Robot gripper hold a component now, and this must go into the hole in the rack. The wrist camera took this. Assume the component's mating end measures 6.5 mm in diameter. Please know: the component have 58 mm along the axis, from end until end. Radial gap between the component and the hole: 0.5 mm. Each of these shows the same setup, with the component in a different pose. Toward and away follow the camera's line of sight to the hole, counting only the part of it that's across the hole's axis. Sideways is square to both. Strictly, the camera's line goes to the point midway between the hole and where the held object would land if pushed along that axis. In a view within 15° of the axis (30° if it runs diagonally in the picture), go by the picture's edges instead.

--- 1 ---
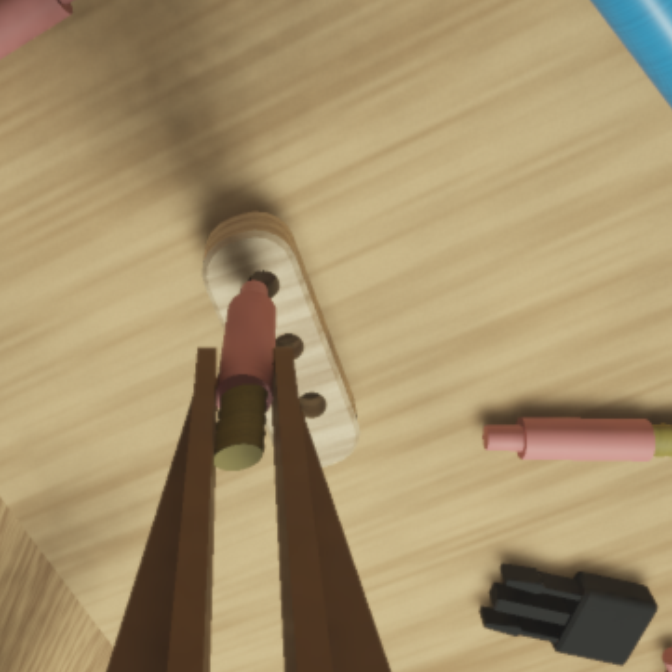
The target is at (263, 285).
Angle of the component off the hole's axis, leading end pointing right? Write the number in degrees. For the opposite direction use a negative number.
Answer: 2.0
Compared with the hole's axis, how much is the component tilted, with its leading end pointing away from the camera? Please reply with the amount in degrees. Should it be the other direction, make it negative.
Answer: -4.3
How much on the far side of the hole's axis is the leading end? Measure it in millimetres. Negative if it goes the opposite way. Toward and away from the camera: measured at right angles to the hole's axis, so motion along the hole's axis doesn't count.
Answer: 0.3
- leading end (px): (254, 292)
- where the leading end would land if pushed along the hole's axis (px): (254, 286)
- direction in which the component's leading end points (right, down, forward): [0.06, -0.49, 0.87]

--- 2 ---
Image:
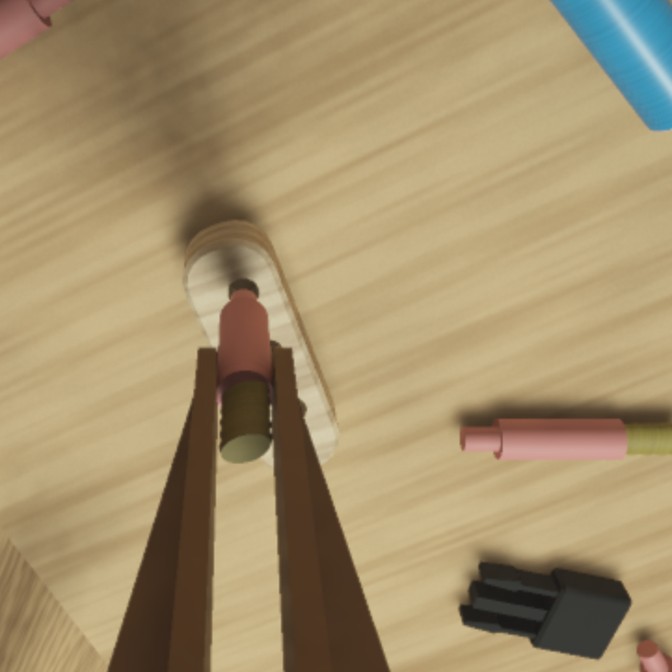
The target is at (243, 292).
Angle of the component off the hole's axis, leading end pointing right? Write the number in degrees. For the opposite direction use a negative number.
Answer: 0.0
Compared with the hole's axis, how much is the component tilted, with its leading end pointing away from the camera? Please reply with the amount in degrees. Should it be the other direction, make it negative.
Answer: -0.1
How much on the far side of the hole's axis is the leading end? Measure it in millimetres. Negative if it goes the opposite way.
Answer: -0.1
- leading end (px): (243, 301)
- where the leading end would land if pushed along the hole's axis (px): (243, 292)
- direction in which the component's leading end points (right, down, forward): [0.00, -0.43, 0.90]

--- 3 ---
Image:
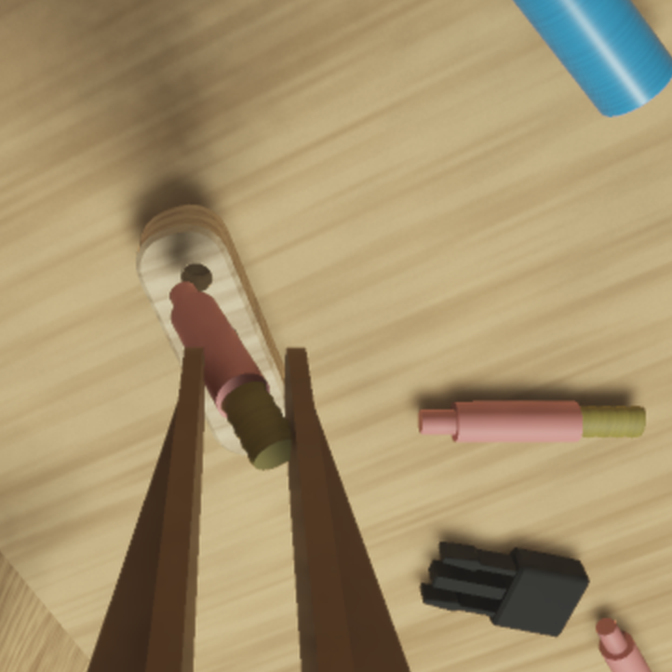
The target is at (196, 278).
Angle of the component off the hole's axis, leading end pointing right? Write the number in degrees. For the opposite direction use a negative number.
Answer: -19.3
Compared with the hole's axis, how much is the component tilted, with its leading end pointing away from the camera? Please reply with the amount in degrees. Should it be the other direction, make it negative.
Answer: -1.1
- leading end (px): (182, 293)
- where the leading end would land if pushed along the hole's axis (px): (184, 277)
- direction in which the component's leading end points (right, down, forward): [-0.33, -0.48, 0.81]

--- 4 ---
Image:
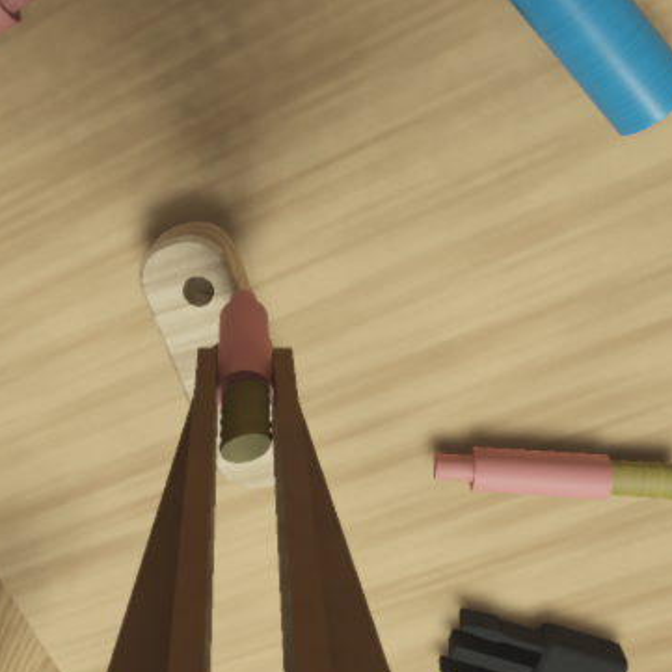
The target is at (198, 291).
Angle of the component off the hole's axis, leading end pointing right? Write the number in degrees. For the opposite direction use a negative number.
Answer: -8.4
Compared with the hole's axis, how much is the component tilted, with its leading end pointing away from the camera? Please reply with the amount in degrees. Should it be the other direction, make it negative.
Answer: -2.6
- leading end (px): (243, 301)
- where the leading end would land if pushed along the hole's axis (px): (244, 299)
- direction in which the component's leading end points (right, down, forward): [0.00, -0.43, 0.90]

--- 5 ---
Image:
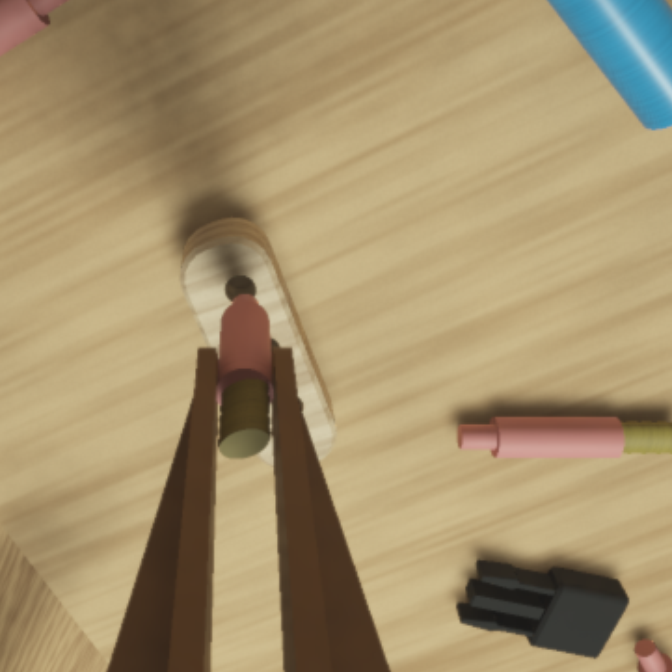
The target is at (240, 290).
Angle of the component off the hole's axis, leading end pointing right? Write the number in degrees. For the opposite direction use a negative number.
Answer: 0.2
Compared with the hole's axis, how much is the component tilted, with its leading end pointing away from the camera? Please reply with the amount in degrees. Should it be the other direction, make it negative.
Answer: 2.0
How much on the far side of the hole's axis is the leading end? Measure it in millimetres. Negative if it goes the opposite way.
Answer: 1.3
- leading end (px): (245, 306)
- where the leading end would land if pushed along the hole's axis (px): (245, 295)
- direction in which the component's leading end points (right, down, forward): [0.01, -0.39, 0.92]

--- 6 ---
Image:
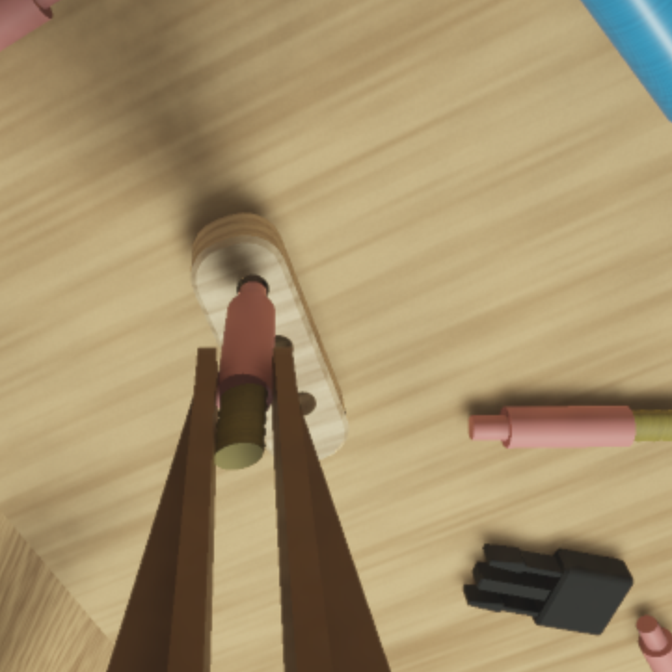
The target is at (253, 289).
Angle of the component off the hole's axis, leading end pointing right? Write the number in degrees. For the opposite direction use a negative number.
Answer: 4.4
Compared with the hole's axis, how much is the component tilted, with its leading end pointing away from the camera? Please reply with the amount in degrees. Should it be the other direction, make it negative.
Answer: 0.3
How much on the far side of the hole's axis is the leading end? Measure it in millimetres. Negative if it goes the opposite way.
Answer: 0.2
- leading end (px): (253, 293)
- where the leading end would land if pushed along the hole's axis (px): (252, 290)
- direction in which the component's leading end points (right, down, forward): [0.06, -0.48, 0.87]

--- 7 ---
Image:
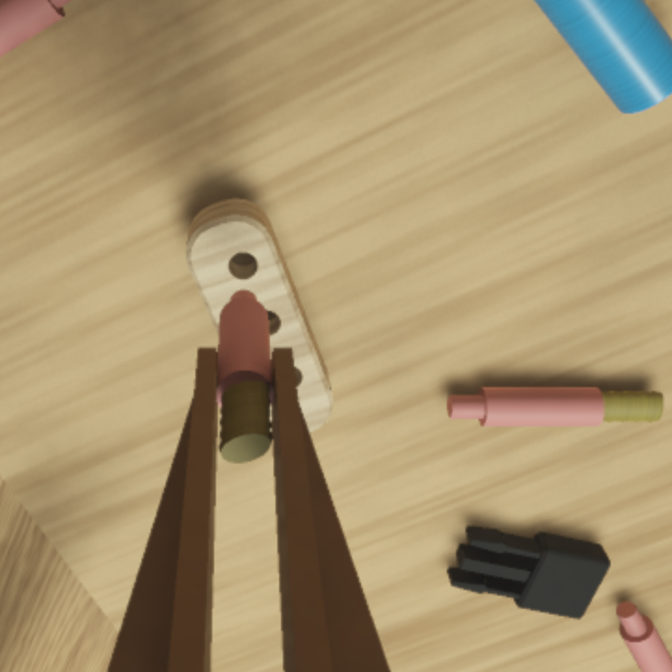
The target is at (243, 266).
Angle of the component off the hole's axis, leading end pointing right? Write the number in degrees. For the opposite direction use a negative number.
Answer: 0.0
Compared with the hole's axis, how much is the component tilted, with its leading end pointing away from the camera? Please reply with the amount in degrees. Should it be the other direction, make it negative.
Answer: 0.0
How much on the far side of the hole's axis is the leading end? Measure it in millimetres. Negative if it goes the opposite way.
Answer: 0.0
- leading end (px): (243, 301)
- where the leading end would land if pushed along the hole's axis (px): (243, 266)
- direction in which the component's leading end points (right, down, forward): [0.00, -0.43, 0.90]

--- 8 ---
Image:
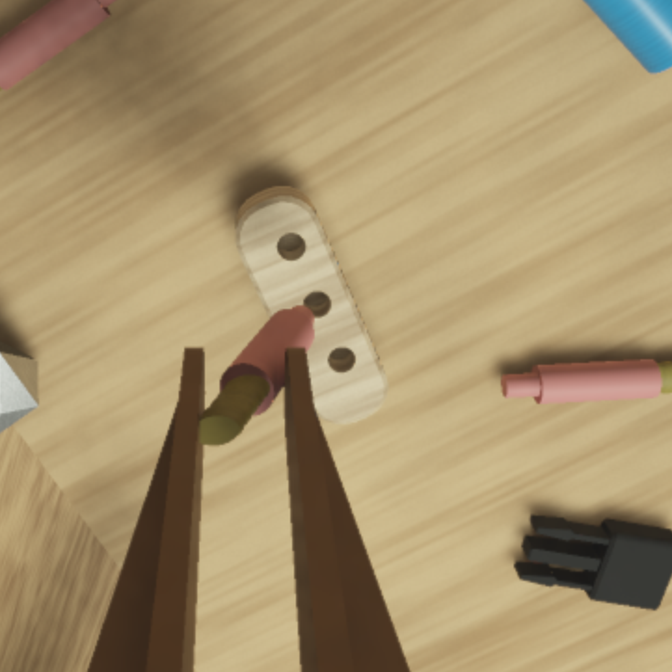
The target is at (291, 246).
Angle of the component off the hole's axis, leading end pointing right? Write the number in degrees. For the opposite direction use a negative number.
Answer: 17.3
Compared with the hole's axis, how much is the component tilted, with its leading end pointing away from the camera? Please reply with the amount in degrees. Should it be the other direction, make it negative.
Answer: 3.7
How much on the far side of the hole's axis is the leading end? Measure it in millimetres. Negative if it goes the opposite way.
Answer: 8.7
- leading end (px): (300, 318)
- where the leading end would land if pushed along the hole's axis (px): (294, 279)
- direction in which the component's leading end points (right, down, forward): [0.31, -0.31, 0.90]
